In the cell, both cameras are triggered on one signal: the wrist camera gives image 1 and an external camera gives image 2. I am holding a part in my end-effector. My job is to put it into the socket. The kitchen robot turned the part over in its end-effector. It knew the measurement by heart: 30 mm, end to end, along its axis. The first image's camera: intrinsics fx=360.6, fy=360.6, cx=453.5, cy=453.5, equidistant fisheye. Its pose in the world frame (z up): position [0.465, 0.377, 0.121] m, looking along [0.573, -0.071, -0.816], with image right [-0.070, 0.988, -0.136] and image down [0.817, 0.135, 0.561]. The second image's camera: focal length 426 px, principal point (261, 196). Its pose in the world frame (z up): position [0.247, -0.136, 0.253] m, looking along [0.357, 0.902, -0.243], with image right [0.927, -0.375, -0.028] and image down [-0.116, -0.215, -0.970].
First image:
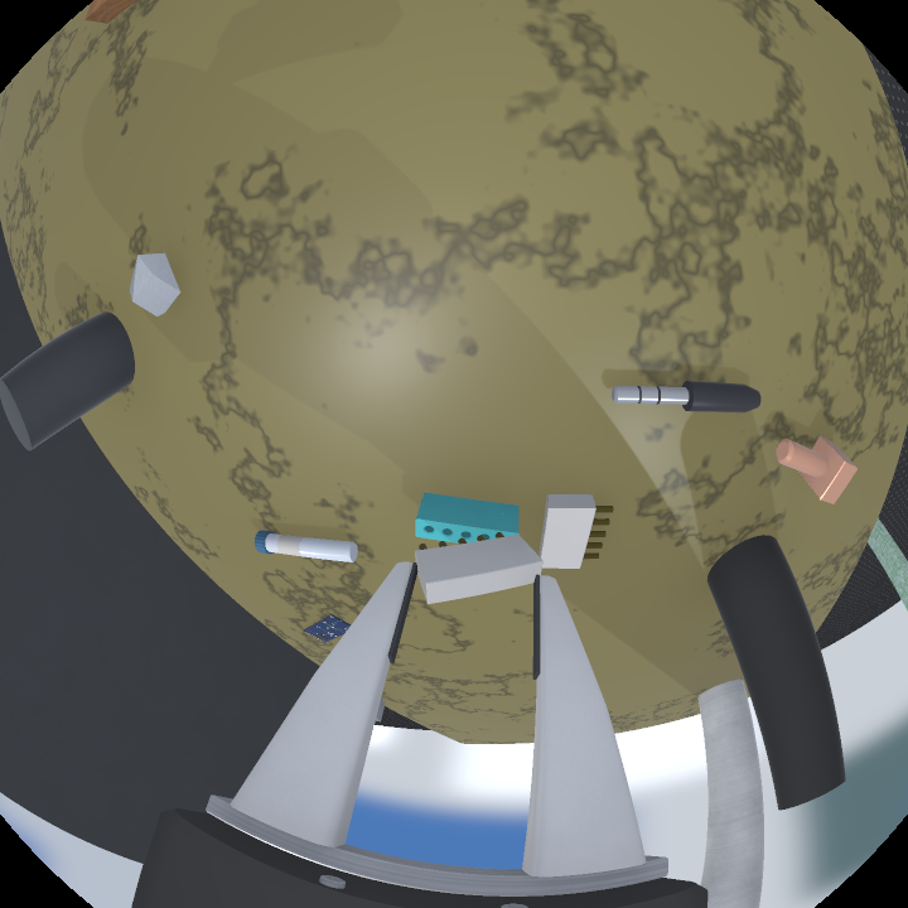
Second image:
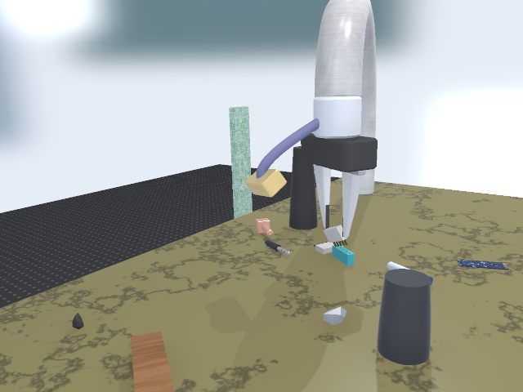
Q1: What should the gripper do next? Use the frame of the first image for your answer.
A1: Swing the part's tail end 21 degrees left and 21 degrees farther from the camera, pivoting on its leading end. Twist it 4 degrees clockwise, as seen from its tail end. Move the part 1.4 mm right and 4.0 mm farther from the camera. Then push it straight in.
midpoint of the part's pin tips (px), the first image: (461, 541)
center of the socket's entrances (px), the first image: (466, 535)
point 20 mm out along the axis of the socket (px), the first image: (460, 572)
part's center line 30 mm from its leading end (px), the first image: (487, 583)
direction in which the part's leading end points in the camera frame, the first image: [-0.27, -0.26, 0.93]
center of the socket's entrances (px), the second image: (343, 249)
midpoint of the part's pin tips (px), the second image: (341, 245)
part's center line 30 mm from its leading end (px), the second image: (331, 227)
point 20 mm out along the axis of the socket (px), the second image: (343, 236)
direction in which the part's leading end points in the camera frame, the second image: [0.47, 0.88, 0.00]
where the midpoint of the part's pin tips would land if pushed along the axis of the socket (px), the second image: (341, 250)
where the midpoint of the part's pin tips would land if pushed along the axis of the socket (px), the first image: (463, 528)
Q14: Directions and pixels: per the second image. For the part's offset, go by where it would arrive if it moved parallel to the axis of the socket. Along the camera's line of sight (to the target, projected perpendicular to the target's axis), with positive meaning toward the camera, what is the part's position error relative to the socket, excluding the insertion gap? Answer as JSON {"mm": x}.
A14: {"mm": 3.3}
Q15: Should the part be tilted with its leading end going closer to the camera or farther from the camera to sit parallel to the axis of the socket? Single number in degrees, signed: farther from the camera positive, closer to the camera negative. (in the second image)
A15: 8
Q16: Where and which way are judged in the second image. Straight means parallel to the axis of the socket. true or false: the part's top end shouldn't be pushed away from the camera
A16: true
